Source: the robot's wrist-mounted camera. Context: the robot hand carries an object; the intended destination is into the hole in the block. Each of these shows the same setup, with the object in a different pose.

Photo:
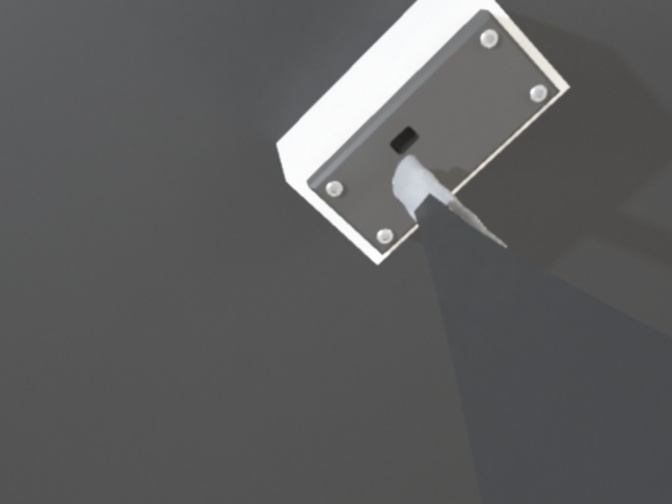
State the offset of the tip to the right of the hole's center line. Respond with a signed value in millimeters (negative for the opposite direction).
-2.3
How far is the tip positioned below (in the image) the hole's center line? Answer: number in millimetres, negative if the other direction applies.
+7.5
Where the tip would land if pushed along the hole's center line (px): [395, 165]

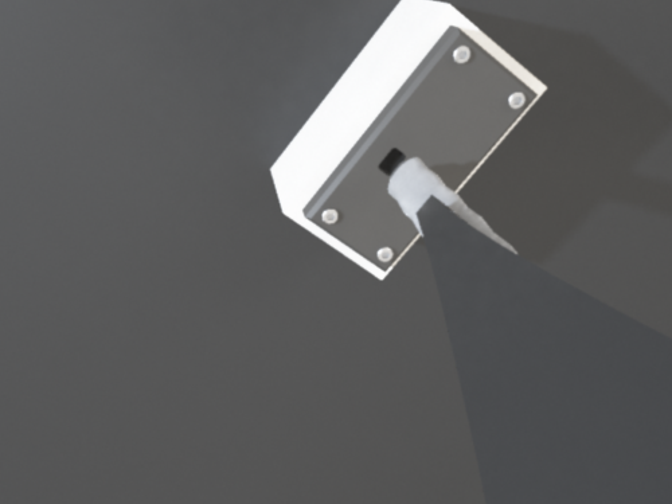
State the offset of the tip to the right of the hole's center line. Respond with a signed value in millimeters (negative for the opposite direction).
0.0
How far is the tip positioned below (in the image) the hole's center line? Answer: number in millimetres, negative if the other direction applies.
0.0
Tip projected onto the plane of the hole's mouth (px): [391, 161]

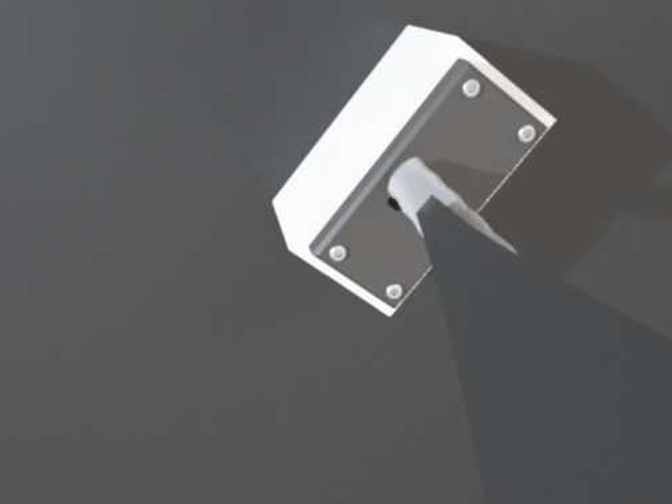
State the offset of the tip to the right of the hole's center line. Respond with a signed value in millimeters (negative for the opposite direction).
-1.1
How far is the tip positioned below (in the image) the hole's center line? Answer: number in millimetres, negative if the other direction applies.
-8.5
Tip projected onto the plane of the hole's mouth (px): [398, 169]

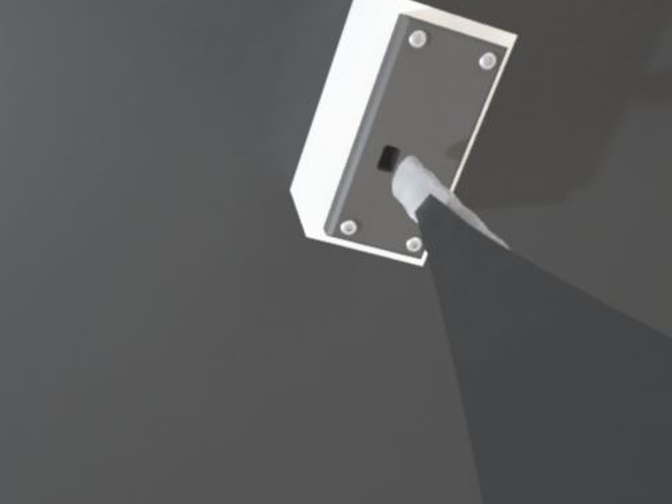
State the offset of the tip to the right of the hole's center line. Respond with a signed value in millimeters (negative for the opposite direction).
+0.1
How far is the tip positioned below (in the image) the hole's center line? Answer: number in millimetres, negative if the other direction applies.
0.0
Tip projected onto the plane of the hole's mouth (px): [389, 159]
